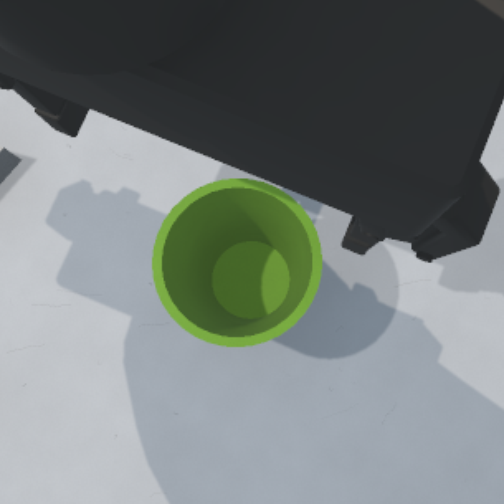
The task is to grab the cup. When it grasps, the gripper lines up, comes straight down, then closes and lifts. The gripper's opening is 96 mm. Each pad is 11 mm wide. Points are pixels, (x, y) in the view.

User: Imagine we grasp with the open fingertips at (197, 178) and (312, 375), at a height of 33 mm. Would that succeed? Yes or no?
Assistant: Yes
